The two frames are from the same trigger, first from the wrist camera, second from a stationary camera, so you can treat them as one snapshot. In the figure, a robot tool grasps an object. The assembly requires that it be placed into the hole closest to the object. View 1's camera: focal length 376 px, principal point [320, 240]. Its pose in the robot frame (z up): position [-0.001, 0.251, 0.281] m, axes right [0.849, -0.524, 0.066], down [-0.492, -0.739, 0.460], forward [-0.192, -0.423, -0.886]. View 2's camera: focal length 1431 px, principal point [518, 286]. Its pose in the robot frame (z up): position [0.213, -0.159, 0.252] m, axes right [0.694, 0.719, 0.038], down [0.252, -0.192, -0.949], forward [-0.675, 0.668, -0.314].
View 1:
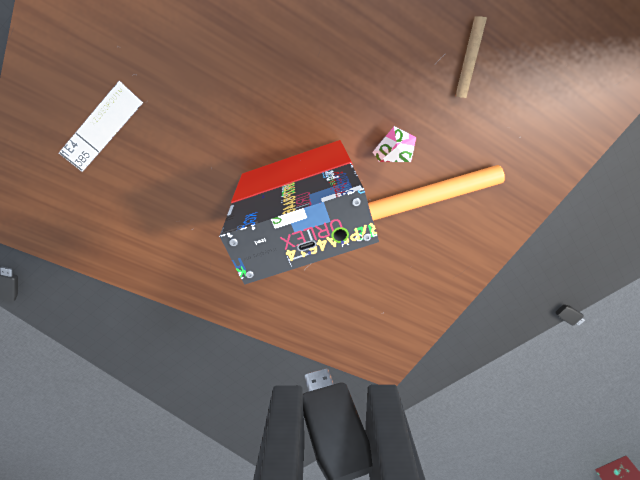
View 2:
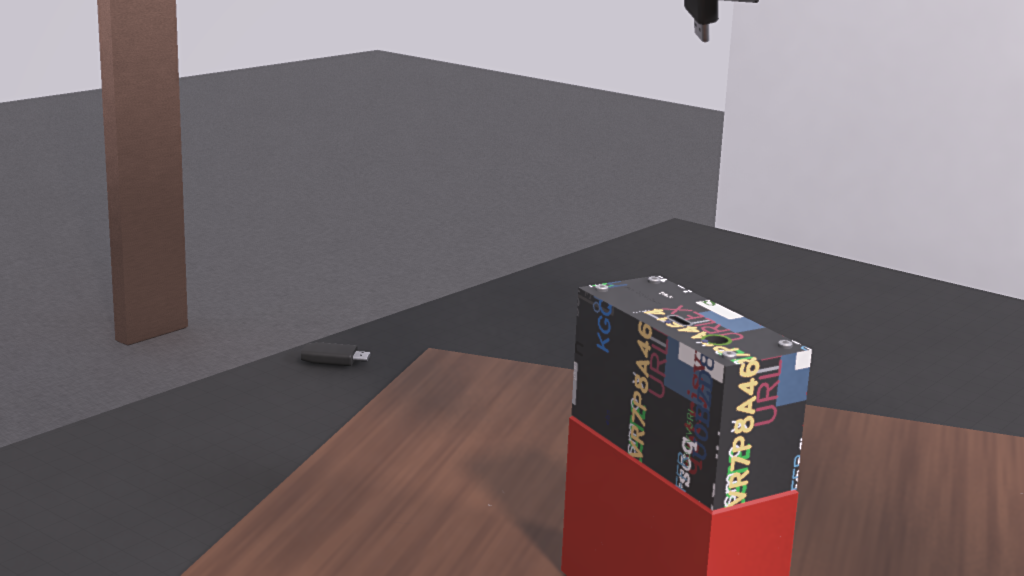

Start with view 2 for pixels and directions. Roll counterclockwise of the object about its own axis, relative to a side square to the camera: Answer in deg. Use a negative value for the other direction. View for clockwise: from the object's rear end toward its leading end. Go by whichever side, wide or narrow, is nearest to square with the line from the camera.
19
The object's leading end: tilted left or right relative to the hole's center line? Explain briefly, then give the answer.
Leading end at [702, 36]
10 mm back along its center line: [701, 4]
If it were straight, that would be at [704, 1]
The difference has a component of 3.6 px left
At about 3.53 px/mm, that's 3.6 / 3.53 = 1.0 mm
Its rear end leans asin(1.0 / 10) = 6° that way, so its leading end points right
=> right
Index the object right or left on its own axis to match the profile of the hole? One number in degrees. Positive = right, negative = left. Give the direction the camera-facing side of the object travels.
18
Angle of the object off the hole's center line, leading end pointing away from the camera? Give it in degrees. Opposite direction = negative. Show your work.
If it were straight, the object would be seen about 82° from end-on
It's seen about 65° from end-on
Its rear end leans 82 - 65 = 17° closer to the camera, so its leading end points farther from the camera
=> 17
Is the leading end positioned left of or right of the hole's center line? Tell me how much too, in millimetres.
0.1 mm right
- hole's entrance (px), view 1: [306, 245]
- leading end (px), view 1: [316, 372]
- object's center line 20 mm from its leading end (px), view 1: [337, 433]
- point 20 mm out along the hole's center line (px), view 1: [308, 265]
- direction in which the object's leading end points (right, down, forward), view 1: [-0.30, -0.60, 0.74]
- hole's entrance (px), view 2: [679, 320]
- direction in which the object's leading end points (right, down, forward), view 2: [0.10, 0.82, 0.56]
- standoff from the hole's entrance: 87.0 mm
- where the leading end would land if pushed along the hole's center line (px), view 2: [679, 320]
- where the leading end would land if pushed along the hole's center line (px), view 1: [306, 245]
